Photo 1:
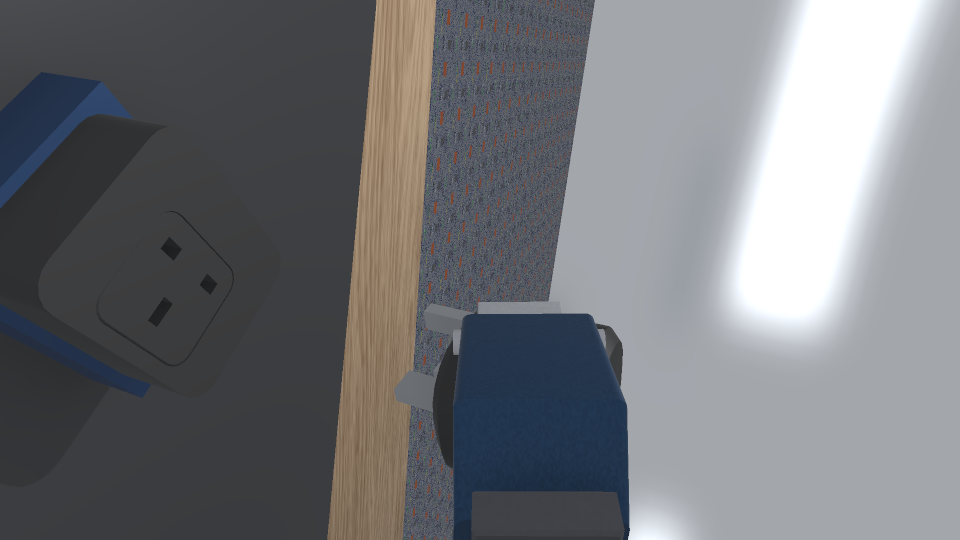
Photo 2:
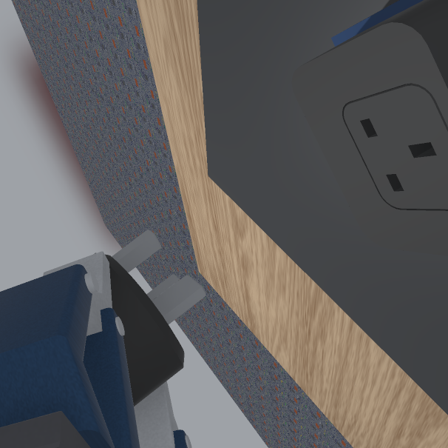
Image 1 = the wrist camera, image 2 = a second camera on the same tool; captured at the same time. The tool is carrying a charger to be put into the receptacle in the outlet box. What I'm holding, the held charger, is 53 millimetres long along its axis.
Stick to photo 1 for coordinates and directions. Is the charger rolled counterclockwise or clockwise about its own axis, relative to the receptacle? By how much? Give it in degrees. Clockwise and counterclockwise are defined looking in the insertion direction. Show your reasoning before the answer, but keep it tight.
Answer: Across its tip, its midline runs from [393, 394] to [435, 341]
Matched to the receptacle, that would run from [398, 405] to [431, 331]
So it's rolled about 24° clockwise
Answer: clockwise, 24°

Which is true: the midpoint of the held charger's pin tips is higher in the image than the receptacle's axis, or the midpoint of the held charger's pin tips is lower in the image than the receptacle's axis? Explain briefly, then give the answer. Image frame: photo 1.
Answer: Tip at [415, 366], receptacle at [174, 291]
Gap along the axis ≈ 85.5 mm
Pushed straight in, it lands at [176, 297]
Its miss has a component of 5.2 px toward the bottom of the picture
Scale that way ≈ 3.18 px/mm
Offset = 5.2 / 3.18 = 1.6 mm
Answer: lower

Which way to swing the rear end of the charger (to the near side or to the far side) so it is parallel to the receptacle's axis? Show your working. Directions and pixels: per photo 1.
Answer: Tip at [415, 366]
10 mm back along its center line: [447, 375]
If it were straight, that would be at [448, 376]
The difference has a component of 1.3 px to the near side
At about 1.06 px/mm, that's 1.3 / 1.06 = 1.2 mm
Its rear end leans asin(1.2 / 10) = 7° that way, so its tip points to the far side
Answer: far side

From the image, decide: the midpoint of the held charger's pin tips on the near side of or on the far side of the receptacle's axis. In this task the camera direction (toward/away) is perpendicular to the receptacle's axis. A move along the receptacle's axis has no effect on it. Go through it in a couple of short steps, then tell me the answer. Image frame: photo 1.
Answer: Photo 1: tip at [415, 366], receptacle at [174, 291]
Photo 2: tip at [183, 273], receptacle at [403, 152]
Let g be the gap along the axis, d the offset away from photo 1's camera, and s the offset downward in photo 1
s ≈ 1.6 mm
In photo 1 it looks 63.7 mm out along the axis: 0.73 g + 0.68 d = 63.7
In photo 2 it looks -1.8 mm across the axis (down is positive): -1.0 d = -1.8
Solving: g = 85.6 mm, d = 1.8 mm
Answer: far side

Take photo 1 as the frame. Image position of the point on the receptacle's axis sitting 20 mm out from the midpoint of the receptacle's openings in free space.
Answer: [224, 306]

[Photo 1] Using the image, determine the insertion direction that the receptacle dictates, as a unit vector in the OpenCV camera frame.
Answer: [-0.93, -0.21, 0.29]

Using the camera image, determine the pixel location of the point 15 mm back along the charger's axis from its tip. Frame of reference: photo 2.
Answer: [147, 301]

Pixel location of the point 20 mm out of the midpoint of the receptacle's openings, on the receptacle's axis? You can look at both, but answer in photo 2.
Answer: [353, 181]

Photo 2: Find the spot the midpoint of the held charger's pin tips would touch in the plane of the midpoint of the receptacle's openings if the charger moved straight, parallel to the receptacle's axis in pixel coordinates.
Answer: [402, 146]

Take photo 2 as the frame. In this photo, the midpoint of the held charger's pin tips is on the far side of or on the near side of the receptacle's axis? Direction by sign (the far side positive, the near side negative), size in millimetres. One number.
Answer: -1.6

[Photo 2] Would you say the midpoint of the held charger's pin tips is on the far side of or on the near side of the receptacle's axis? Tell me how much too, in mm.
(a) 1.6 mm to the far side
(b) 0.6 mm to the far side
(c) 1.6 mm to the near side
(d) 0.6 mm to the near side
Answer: c
